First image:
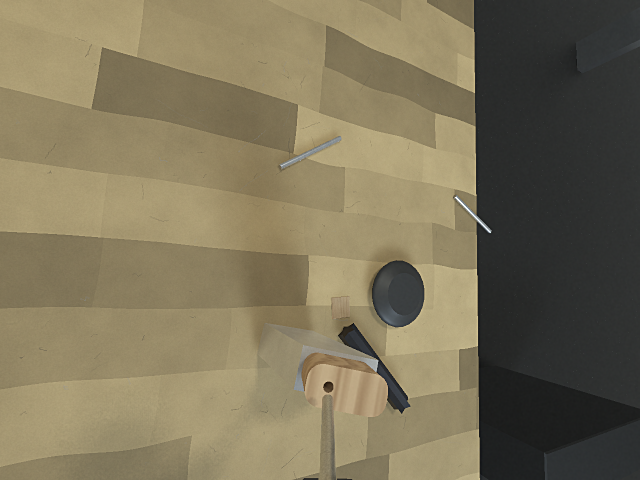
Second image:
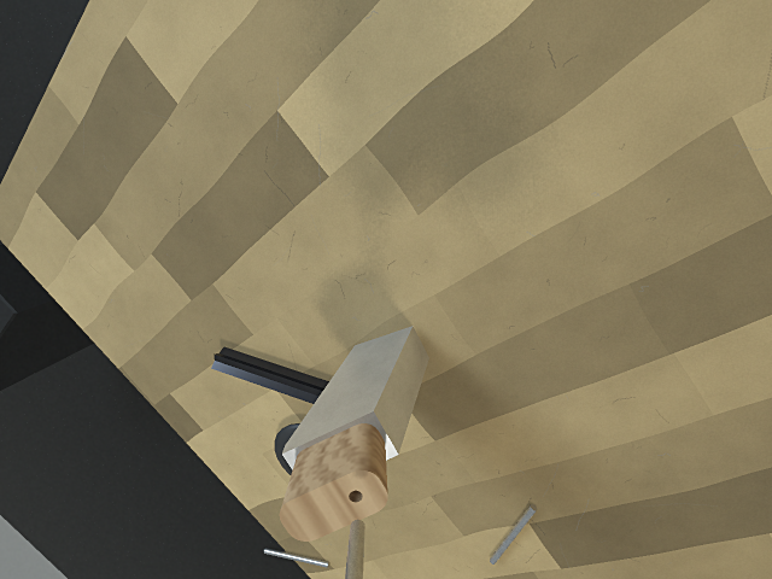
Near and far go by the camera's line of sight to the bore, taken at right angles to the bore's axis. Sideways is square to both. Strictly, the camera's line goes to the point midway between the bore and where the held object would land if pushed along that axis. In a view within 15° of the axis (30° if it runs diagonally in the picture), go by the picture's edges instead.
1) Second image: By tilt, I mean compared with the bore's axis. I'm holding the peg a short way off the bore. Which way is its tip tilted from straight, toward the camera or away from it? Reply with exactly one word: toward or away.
away

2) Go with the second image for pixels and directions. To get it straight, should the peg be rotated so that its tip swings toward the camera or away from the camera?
Toward the camera

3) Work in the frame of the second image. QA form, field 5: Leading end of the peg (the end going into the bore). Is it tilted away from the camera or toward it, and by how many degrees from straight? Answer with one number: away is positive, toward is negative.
13°

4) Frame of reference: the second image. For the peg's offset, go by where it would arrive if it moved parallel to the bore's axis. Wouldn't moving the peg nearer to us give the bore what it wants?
No

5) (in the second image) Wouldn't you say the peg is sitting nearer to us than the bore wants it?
Yes

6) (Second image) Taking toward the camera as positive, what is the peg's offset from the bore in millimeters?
2.3 mm

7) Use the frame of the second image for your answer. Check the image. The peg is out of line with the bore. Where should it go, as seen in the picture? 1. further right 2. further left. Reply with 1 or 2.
2
